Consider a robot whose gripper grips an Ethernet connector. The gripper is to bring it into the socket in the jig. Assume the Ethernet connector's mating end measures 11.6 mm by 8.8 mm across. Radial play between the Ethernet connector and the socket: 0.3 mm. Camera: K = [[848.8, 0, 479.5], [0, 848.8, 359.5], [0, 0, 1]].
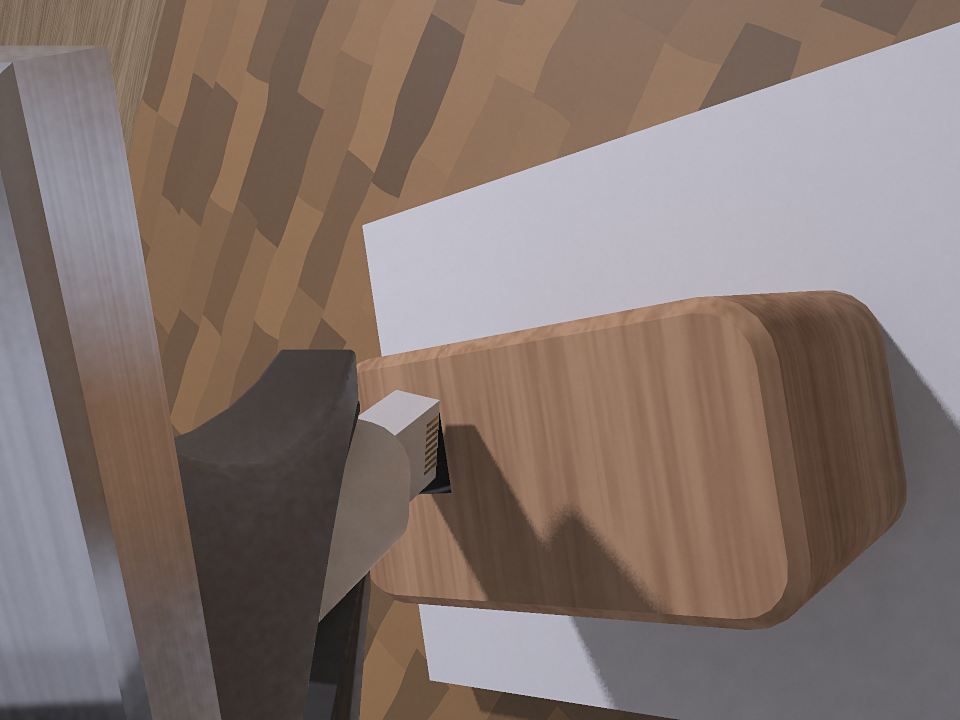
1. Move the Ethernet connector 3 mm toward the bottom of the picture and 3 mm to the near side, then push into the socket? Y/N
No. That move goes the wrong way. Swing the Ethernet connector's back end 16° toward the top of the picture and 12° to the far side, pivoting on its tip. Roll it 22° counterclockwise, as seen from its back end. Shift the Ethernet connector 3 mm toward the bottom of the picture and 3 mm to the far side. Then push it straight in.
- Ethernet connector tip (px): (416, 433)
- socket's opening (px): (426, 451)
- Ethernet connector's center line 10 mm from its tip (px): (380, 462)
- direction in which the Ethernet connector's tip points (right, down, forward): [0.39, -0.30, 0.87]
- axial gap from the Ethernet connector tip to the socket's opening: 4 mm
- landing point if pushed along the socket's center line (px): (436, 429)
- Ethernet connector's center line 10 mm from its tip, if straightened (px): (362, 444)
